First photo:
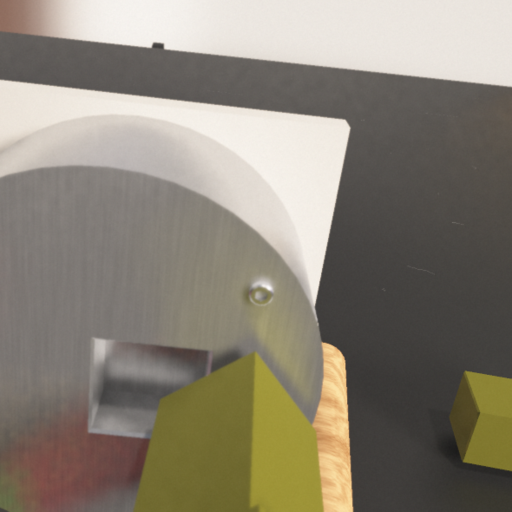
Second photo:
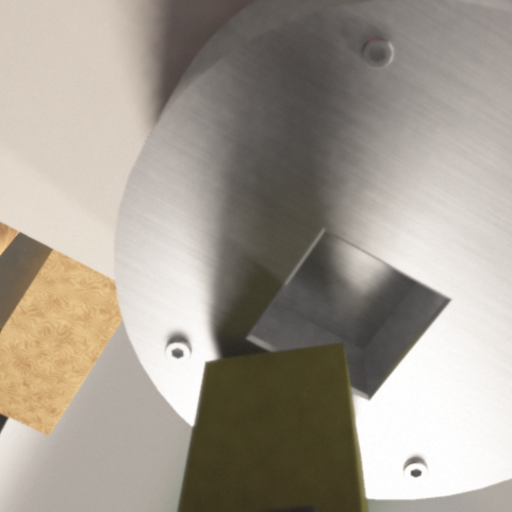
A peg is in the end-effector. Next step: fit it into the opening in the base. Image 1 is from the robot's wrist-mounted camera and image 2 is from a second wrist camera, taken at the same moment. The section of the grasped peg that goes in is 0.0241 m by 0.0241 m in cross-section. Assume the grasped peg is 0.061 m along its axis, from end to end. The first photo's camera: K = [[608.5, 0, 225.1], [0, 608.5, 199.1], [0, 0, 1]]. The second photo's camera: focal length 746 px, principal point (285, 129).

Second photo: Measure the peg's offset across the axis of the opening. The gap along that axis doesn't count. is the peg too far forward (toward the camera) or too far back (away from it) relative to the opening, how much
too far back, 16.5 mm
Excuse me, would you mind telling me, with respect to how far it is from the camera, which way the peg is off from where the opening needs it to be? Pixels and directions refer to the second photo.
Too far from the camera
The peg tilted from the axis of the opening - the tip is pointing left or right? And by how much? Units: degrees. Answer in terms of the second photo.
1 degree left
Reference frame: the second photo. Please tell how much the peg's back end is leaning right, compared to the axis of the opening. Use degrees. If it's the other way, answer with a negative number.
1
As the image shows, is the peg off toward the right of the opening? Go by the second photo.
No
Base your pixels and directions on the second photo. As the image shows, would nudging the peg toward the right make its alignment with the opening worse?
No
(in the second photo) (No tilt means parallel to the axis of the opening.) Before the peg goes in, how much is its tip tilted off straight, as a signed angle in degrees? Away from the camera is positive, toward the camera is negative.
+2°
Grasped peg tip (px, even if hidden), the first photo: (238, 413)
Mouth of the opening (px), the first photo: (148, 392)
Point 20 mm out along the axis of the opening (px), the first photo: (133, 465)
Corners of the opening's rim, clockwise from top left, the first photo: (94, 340), (209, 352), (198, 441), (90, 430)
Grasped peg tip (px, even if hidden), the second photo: (285, 407)
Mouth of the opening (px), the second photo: (347, 319)
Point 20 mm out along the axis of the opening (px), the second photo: (353, 399)
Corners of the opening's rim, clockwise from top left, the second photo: (324, 232), (447, 300), (368, 398), (251, 337)
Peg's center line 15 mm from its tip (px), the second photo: (284, 470)
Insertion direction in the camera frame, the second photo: [0.03, -0.35, 0.93]
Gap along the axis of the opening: 2.8 mm
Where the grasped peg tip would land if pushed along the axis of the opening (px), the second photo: (285, 396)
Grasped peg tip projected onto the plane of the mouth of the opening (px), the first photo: (238, 404)
